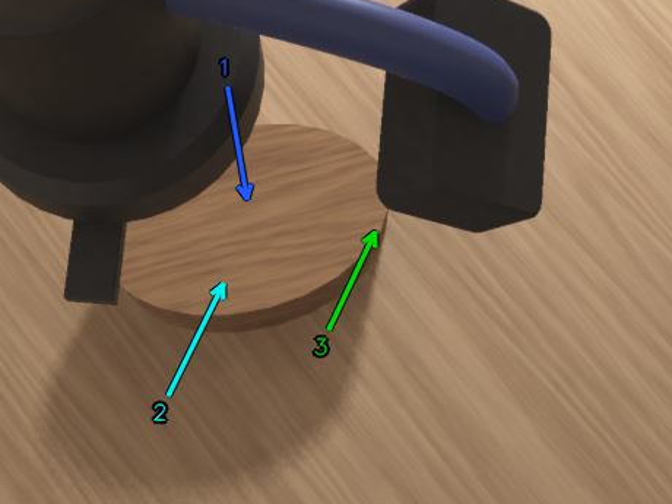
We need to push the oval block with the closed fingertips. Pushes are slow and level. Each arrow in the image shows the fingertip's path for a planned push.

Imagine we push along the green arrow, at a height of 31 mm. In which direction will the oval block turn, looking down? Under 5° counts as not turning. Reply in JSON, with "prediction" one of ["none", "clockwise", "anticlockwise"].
{"prediction": "anticlockwise"}
